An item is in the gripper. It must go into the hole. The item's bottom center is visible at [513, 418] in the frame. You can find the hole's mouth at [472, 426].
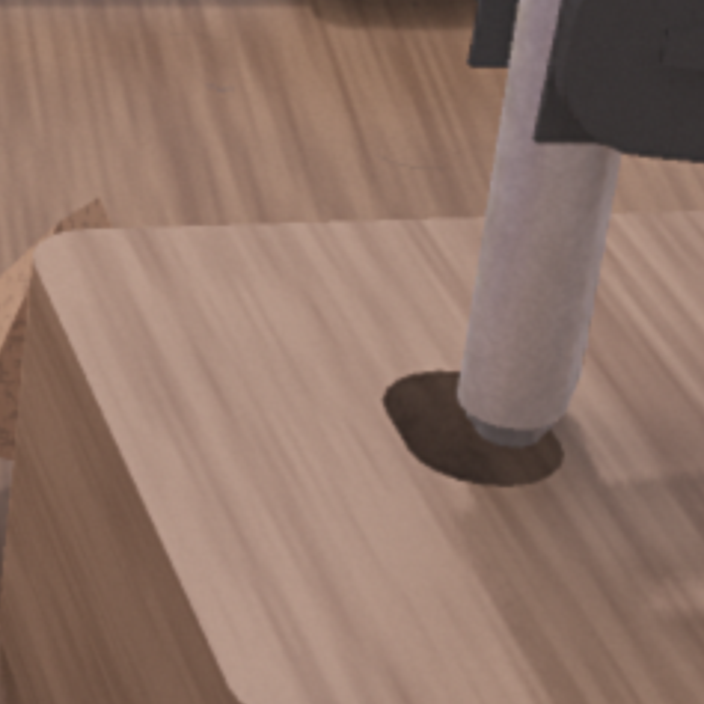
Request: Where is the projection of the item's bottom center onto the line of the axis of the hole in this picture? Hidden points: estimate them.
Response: [473, 422]
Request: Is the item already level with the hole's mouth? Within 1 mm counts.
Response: Yes
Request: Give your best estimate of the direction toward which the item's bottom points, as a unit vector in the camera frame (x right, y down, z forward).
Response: [-0.04, 0.78, 0.62]
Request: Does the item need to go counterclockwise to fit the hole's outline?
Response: Yes
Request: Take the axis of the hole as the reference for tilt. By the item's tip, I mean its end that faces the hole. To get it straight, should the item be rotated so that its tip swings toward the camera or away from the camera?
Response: Toward the camera
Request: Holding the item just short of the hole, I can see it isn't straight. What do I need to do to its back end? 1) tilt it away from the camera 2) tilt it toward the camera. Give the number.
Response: 1
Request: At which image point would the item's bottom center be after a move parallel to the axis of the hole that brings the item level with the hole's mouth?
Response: [512, 422]
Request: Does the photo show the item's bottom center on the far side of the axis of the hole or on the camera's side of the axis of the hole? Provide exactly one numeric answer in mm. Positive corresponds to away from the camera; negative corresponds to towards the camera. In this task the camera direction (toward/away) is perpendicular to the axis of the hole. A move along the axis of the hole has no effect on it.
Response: 2.1
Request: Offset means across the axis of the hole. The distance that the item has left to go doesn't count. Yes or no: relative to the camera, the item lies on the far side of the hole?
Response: Yes
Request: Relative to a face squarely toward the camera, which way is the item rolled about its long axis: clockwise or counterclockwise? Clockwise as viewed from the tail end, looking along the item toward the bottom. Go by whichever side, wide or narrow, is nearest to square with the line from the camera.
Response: Clockwise
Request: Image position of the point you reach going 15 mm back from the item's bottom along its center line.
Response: [538, 275]
